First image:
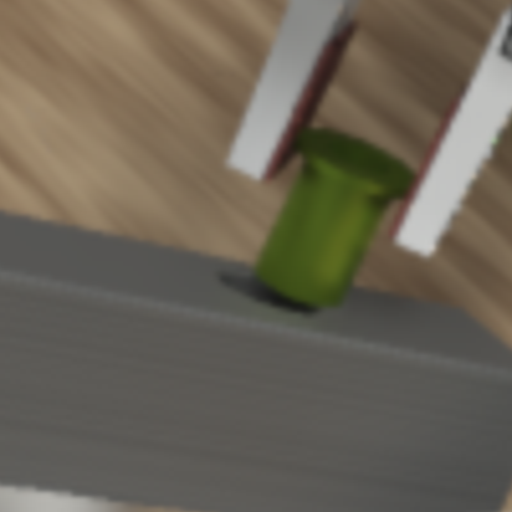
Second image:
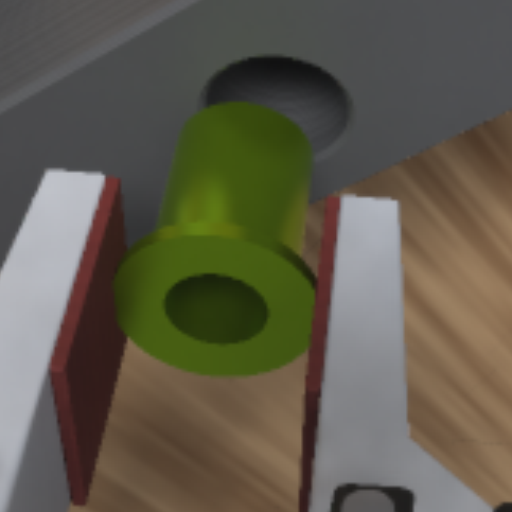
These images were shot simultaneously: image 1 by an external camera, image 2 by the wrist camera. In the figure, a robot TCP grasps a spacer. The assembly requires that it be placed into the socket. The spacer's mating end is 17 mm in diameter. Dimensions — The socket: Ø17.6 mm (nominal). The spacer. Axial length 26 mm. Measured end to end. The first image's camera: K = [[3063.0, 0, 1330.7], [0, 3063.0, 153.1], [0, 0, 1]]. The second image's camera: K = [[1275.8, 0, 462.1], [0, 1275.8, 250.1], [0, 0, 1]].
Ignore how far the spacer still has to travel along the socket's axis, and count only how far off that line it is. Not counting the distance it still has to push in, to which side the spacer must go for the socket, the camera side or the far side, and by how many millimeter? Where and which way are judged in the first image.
To the camera side, 5.2 mm.
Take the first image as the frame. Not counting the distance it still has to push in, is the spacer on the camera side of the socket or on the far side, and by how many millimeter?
On the far side, 5.2 mm.
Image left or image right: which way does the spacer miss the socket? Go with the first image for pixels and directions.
Image right
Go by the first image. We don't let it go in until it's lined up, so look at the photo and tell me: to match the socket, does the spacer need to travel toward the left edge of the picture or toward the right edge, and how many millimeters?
Toward the left edge, 4.3 mm
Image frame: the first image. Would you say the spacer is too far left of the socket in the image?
No
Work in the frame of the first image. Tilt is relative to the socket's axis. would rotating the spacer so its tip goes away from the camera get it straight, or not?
no
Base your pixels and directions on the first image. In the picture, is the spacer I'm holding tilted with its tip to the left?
Yes
